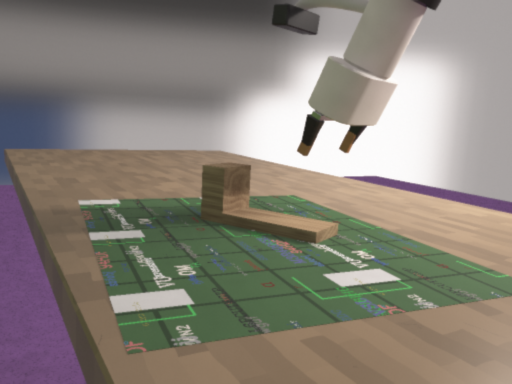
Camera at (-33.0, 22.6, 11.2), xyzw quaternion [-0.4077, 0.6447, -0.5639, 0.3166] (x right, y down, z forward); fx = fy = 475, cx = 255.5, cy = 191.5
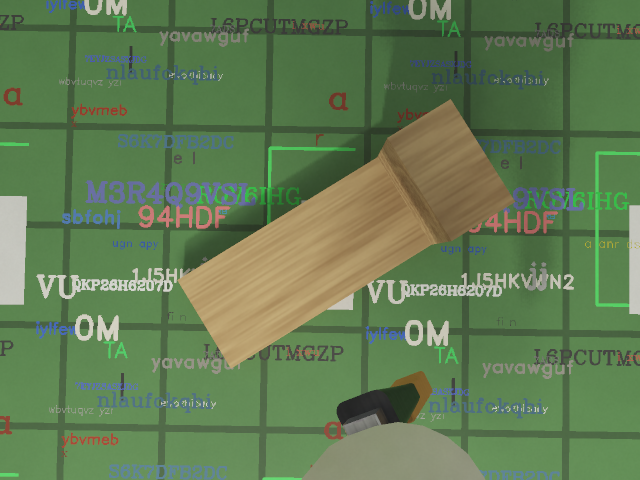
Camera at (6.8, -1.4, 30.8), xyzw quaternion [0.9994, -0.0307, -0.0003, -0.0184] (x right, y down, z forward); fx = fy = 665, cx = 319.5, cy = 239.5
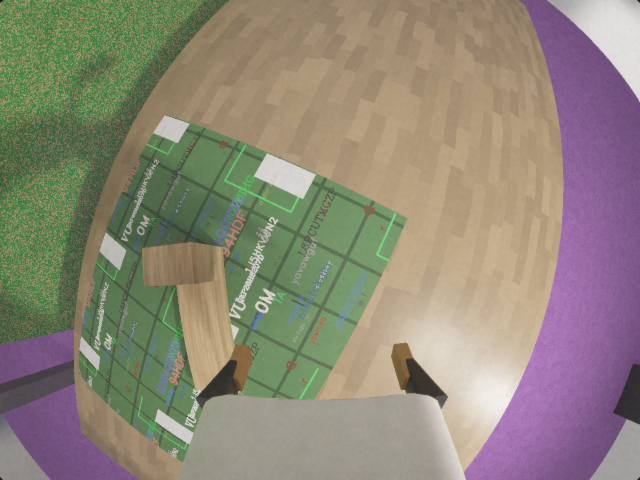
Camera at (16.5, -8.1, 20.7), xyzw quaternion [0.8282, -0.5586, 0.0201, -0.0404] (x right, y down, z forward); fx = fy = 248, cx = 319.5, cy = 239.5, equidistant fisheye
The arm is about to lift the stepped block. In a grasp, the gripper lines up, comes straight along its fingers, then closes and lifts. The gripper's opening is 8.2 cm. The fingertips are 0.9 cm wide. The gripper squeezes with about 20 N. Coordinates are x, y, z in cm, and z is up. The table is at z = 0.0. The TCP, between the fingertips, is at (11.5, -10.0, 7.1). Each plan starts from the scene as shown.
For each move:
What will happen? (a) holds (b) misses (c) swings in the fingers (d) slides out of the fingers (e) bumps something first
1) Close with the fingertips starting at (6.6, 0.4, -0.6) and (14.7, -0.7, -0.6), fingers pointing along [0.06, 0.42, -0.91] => e
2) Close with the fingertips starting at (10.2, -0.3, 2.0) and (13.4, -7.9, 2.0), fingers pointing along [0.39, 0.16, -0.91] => b
